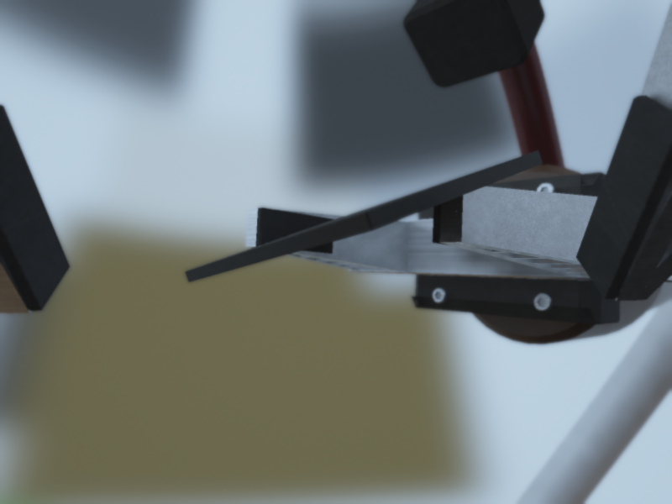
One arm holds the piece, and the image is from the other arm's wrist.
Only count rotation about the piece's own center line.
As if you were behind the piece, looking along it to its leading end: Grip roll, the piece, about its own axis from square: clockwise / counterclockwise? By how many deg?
Clockwise, 10.4°

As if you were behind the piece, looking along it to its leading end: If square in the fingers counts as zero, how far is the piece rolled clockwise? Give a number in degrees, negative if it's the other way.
+10.4
